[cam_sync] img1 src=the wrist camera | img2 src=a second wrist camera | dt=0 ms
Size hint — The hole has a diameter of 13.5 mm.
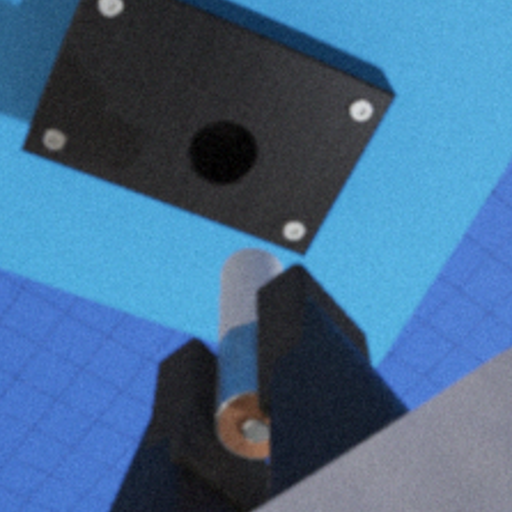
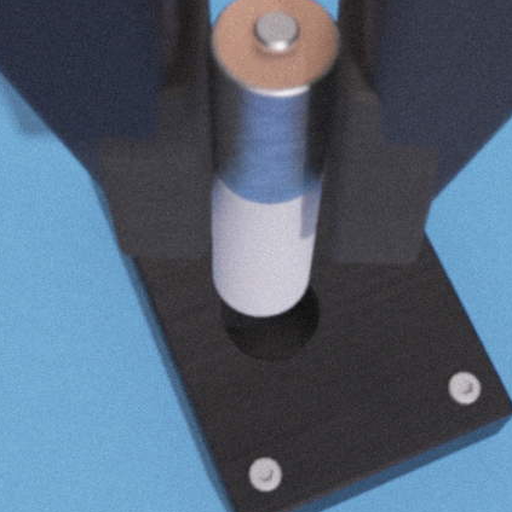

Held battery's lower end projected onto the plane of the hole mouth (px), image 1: (239, 179)
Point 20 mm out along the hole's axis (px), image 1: (227, 200)
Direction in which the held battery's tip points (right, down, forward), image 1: [-0.01, -0.46, 0.89]
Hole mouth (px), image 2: (271, 310)

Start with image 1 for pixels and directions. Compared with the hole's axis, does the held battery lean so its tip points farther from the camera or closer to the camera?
Farther

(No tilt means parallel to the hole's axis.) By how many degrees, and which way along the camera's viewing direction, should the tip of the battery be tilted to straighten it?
6° toward the camera

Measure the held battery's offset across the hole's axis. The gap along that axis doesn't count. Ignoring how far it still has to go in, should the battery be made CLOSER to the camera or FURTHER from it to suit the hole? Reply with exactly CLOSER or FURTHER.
CLOSER
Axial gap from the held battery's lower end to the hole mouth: 36.2 mm
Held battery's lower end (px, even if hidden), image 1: (252, 275)
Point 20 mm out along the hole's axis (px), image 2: (272, 265)
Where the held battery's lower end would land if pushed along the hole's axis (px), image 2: (261, 355)
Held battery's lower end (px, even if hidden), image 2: (260, 273)
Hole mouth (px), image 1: (223, 154)

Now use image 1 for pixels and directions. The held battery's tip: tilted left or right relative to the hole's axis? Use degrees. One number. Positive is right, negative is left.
3

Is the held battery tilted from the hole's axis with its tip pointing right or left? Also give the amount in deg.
3 degrees right
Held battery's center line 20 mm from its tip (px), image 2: (266, 185)
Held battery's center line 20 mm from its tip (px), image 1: (253, 334)

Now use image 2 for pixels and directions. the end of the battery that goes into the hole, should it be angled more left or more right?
right

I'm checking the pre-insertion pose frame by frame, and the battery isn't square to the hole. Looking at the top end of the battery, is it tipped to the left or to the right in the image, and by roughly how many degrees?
To the right, about 2°

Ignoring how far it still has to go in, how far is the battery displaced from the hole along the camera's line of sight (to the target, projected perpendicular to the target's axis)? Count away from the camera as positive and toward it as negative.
-6.4 mm
